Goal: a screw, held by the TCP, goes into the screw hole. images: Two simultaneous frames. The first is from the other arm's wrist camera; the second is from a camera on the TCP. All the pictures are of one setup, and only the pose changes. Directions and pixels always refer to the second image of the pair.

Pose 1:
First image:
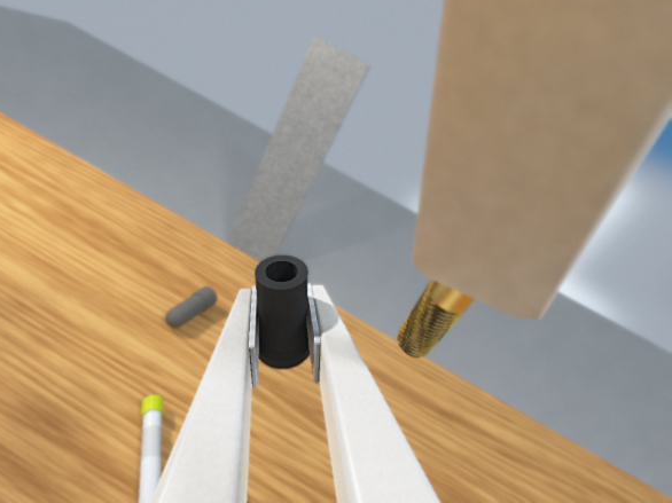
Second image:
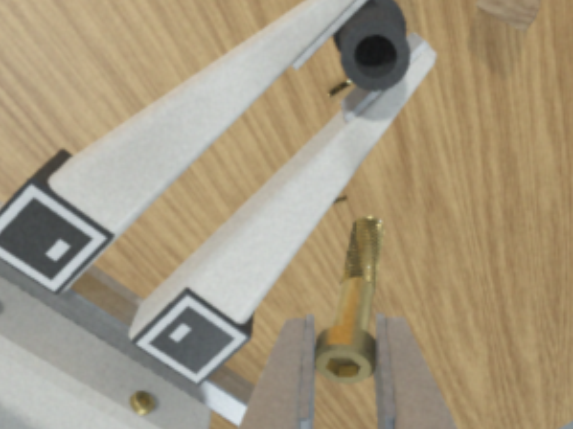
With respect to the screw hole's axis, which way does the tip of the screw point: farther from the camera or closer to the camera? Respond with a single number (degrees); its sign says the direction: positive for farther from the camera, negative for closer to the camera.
-11.3
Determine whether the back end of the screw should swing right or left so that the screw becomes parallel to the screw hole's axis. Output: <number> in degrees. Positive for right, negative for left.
+11.0
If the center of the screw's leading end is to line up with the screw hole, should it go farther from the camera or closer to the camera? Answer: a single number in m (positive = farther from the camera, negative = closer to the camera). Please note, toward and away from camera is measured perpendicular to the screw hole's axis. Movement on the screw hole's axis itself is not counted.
-0.0302
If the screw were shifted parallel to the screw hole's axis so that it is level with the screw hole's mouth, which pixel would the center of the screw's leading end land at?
(368, 222)
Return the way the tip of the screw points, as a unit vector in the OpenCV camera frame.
[0.08, -0.64, 0.76]
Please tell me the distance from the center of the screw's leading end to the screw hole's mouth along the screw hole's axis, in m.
0.0017 m

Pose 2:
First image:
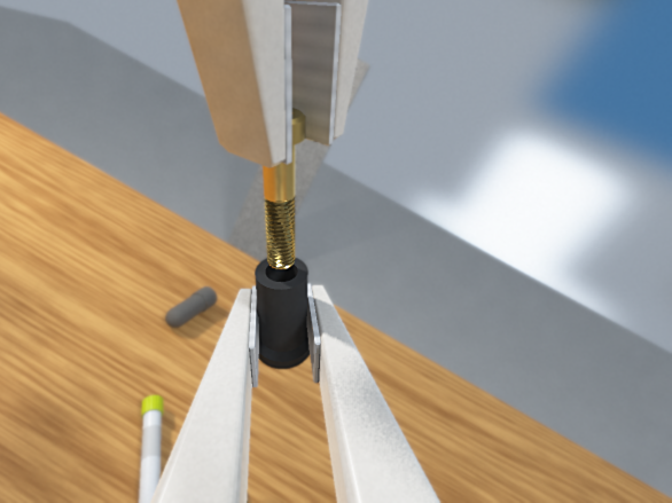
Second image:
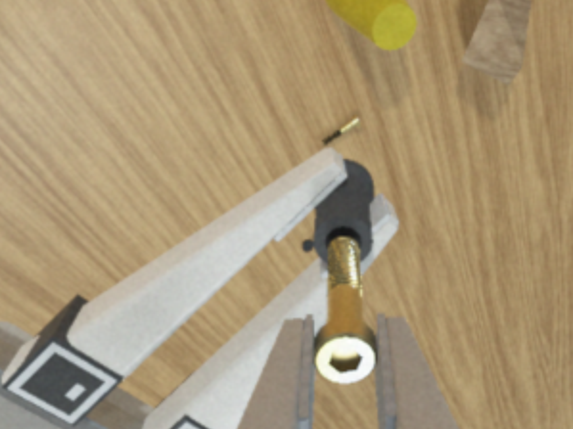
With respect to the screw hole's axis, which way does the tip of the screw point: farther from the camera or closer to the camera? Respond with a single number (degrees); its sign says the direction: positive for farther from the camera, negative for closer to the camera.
0.0
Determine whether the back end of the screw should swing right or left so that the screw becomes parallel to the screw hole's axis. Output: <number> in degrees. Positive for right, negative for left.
0.0
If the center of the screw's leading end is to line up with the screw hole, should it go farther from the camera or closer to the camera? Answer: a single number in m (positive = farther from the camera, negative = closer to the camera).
0.0000
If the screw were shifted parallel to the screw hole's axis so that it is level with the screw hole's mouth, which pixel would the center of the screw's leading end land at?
(343, 242)
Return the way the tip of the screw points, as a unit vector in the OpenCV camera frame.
[-0.10, -0.46, 0.88]
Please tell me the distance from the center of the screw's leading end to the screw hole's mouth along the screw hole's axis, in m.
0.0028 m
